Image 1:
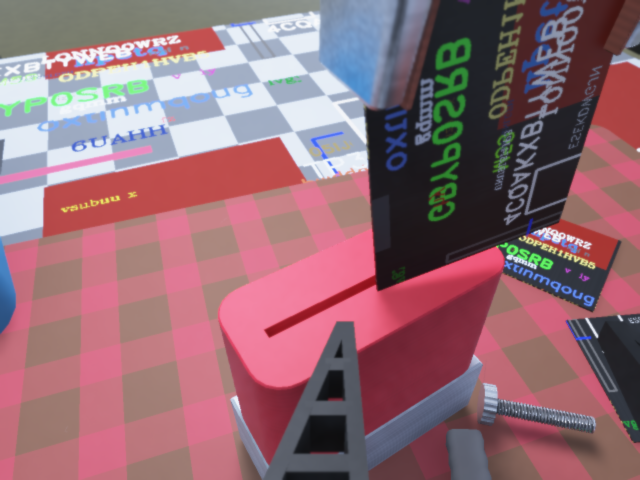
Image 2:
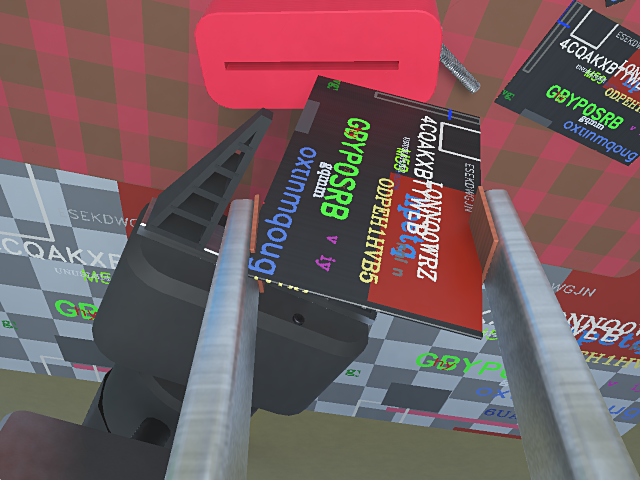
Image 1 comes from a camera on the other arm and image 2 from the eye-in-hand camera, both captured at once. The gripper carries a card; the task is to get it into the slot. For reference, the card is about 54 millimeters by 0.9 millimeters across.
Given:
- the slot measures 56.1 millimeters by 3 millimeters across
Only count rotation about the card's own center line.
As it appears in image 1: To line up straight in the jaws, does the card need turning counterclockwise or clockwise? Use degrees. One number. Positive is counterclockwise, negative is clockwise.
+12
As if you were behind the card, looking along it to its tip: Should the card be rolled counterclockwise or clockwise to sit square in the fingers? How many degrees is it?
counterclockwise, 12 deg
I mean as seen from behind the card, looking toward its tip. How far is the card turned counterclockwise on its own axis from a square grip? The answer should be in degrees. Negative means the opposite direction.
-12
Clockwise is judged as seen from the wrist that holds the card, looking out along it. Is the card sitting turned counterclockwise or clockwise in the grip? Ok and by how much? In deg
clockwise, 12 deg
